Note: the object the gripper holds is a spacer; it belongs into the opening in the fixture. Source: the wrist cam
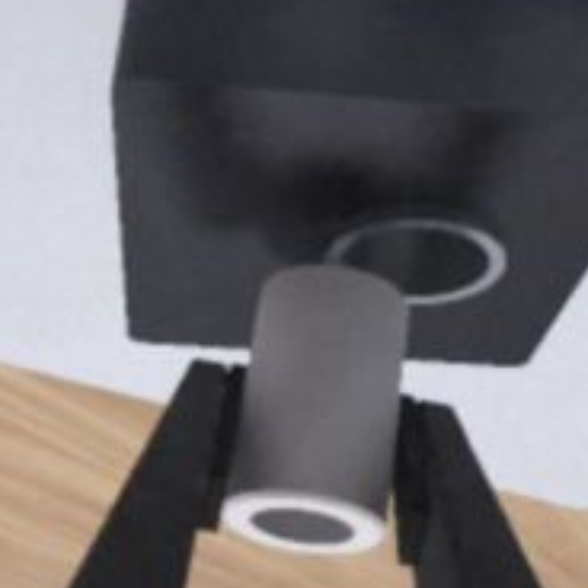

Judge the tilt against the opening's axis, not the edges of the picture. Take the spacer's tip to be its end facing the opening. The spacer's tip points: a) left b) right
b
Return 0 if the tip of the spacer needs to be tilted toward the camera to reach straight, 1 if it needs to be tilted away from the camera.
0
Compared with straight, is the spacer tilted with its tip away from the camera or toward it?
It's tilted with its tip away from the camera.
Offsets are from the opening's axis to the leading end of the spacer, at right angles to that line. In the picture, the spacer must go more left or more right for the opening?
More right
